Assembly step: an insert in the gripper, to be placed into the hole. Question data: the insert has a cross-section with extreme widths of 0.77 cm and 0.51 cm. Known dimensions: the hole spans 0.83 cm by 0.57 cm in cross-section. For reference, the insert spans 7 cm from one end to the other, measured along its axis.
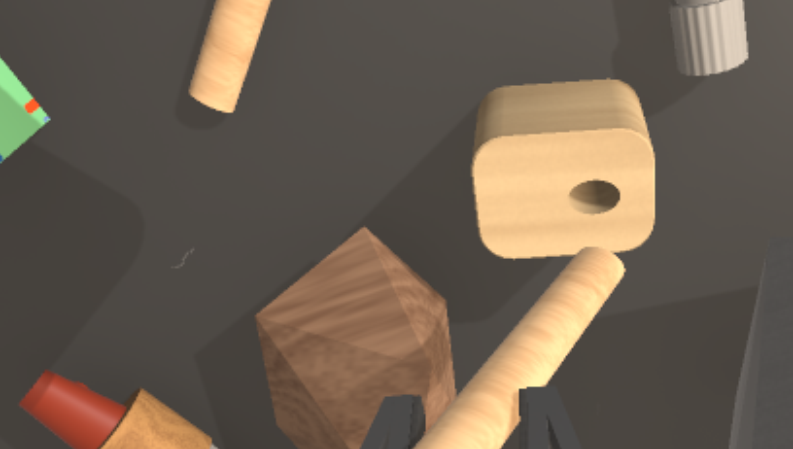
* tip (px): (600, 264)
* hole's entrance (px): (594, 197)
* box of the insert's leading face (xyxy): [576, 246, 624, 281]
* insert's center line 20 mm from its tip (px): (555, 322)
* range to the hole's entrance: 15.9 cm
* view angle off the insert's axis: 29°
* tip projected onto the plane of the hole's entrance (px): (595, 223)

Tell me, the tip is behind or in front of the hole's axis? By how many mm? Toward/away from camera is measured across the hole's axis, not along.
4.4 mm behind

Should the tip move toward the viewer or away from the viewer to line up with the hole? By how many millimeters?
4.4 mm toward

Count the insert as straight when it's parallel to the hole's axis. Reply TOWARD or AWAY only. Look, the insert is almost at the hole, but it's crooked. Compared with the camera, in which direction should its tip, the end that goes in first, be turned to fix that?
TOWARD

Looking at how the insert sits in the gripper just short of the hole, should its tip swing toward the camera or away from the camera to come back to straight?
Its tip should swing 6° toward the camera.

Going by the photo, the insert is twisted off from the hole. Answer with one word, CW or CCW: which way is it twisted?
CW

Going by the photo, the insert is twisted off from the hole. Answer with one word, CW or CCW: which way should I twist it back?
CCW
